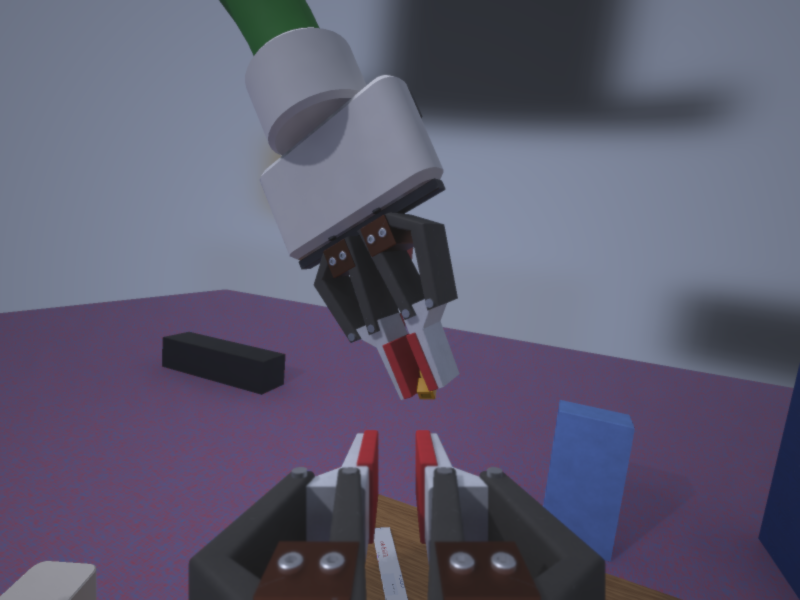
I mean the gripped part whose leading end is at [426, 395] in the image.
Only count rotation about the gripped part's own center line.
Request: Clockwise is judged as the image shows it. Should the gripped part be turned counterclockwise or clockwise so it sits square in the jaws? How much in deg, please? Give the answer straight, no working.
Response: counterclockwise, 23 deg

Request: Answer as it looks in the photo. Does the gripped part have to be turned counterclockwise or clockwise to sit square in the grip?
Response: counterclockwise

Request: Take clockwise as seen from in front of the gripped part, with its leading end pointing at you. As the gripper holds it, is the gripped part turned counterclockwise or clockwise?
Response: clockwise
